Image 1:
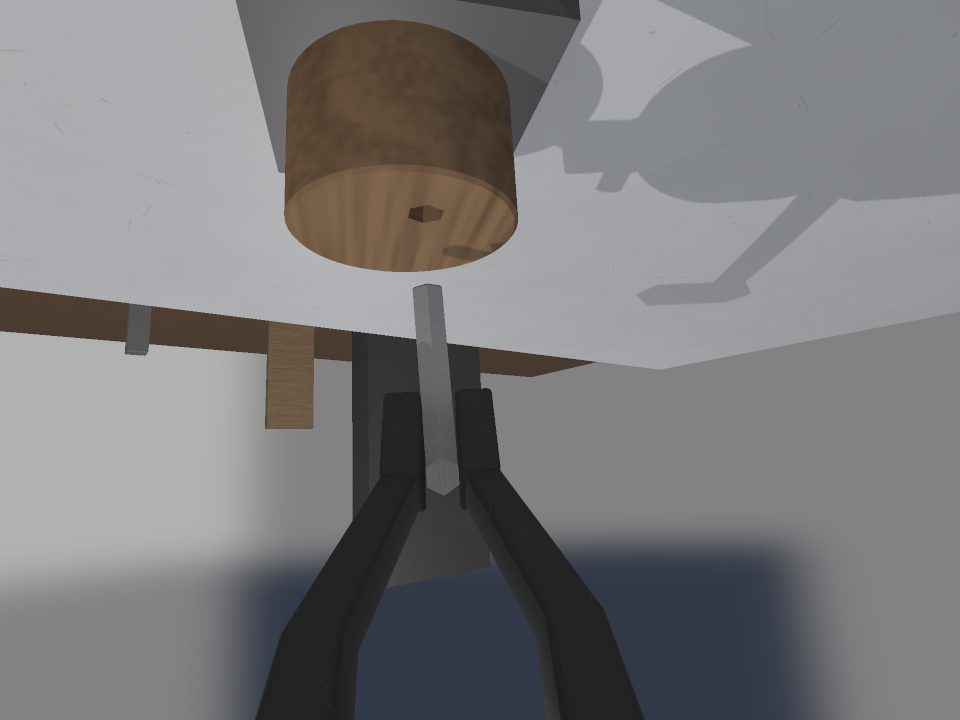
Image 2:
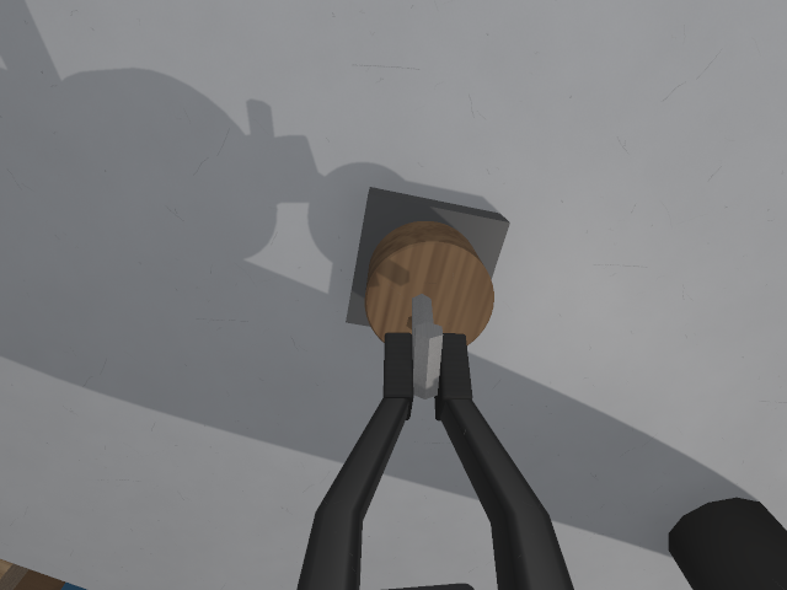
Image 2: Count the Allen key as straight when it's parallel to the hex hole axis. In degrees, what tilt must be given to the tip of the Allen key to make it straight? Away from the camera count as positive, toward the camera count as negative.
+2°
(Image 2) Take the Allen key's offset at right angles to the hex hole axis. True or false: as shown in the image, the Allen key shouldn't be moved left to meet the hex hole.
False
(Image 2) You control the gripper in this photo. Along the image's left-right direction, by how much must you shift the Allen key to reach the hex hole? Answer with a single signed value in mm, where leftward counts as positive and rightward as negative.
+3.4 mm
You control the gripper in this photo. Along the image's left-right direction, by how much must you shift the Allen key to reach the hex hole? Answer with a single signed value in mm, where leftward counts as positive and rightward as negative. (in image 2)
+3.4 mm
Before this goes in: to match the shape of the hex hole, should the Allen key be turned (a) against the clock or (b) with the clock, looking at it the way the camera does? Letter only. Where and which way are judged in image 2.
b
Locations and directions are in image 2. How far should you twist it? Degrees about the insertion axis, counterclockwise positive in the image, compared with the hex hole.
-10
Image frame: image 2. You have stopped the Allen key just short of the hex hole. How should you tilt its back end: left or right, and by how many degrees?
Right, 3°
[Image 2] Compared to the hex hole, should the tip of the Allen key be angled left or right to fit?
Left.
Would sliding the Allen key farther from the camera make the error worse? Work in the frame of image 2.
No
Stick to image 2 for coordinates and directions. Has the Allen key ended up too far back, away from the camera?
No
